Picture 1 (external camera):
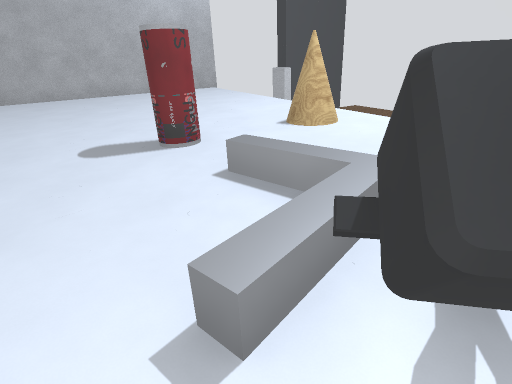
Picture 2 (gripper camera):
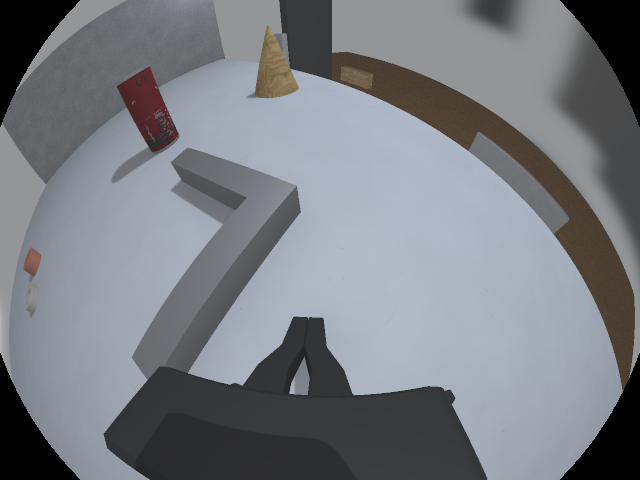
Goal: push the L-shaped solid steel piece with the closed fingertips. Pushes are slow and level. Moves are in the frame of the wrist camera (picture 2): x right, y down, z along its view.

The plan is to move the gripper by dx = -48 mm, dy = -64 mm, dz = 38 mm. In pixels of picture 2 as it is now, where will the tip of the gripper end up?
[249, 222]

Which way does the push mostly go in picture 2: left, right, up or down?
up

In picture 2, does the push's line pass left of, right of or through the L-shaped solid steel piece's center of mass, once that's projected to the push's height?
Right of it

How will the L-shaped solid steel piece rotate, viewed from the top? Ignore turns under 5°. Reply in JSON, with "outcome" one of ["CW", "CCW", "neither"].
{"outcome": "CCW"}

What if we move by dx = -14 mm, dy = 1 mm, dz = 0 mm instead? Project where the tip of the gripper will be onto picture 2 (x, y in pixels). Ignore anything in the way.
[285, 324]
